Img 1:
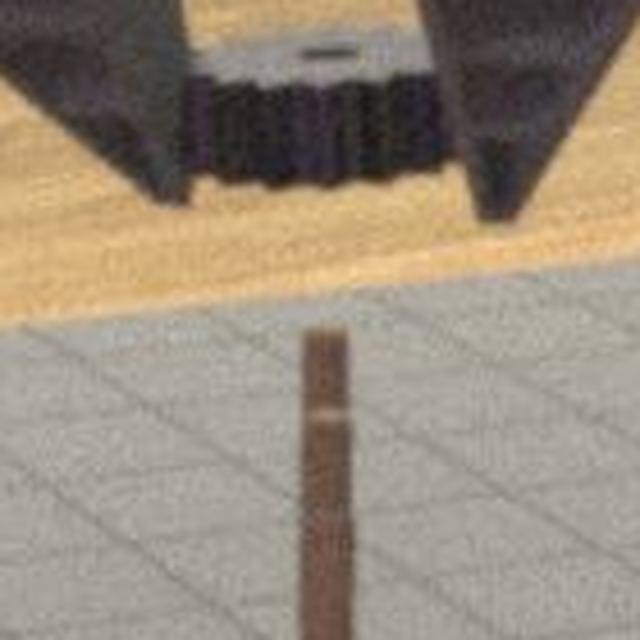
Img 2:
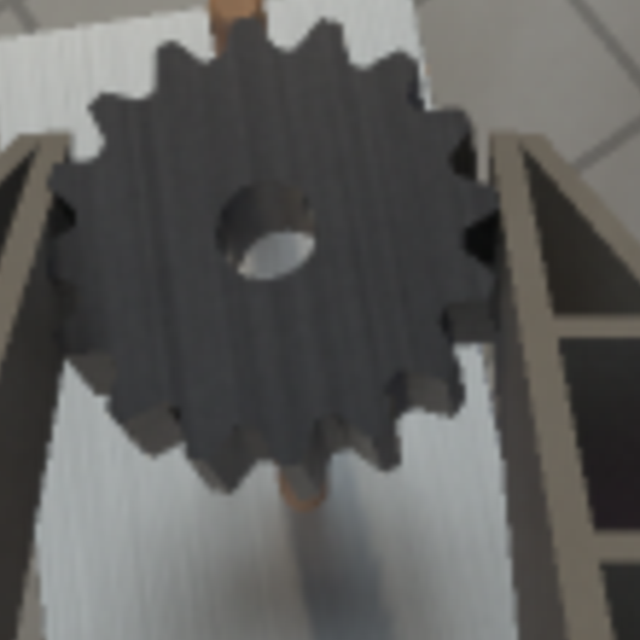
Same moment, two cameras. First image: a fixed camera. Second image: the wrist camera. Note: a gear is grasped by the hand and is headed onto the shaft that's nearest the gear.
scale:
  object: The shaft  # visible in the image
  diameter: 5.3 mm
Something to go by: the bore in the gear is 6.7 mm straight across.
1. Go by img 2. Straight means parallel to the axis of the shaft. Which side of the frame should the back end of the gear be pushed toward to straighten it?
Right

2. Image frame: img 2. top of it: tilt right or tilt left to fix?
right

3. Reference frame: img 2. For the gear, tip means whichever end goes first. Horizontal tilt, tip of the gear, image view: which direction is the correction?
Left
